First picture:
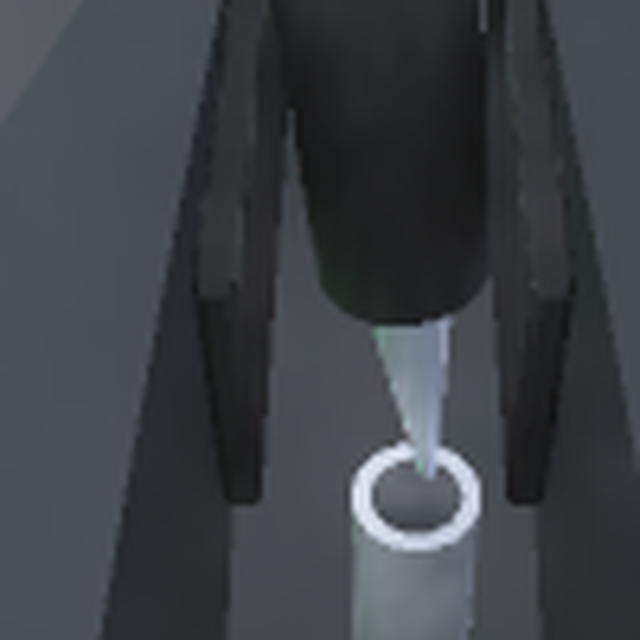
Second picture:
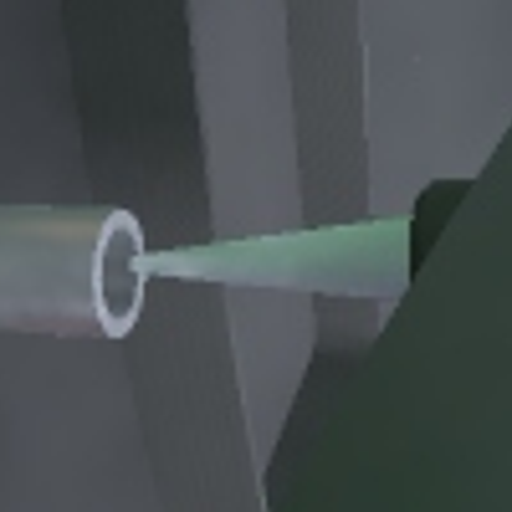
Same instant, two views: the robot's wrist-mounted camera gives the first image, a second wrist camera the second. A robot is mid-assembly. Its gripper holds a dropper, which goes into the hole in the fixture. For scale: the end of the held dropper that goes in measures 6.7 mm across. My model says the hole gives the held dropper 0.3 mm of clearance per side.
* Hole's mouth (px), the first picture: (416, 495)
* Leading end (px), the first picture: (427, 471)
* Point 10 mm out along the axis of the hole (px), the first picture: (418, 421)
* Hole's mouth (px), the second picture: (120, 273)
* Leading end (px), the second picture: (134, 264)
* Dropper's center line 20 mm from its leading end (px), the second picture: (368, 259)
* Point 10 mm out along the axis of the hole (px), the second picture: (237, 279)
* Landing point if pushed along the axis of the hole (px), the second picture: (131, 263)
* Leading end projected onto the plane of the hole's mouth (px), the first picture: (427, 473)
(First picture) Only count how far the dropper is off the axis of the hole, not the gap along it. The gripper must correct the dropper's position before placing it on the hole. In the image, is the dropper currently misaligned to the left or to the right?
To the right
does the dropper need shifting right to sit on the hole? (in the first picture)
no
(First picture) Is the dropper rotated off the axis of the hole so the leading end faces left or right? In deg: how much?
Right, 4.6°
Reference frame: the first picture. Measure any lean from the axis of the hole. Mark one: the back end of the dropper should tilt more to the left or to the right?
right
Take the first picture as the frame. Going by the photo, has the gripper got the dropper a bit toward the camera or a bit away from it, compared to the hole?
A bit away from the camera, 2.2 mm.
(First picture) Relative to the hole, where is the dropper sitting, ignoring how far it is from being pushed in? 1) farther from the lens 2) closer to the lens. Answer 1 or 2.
1
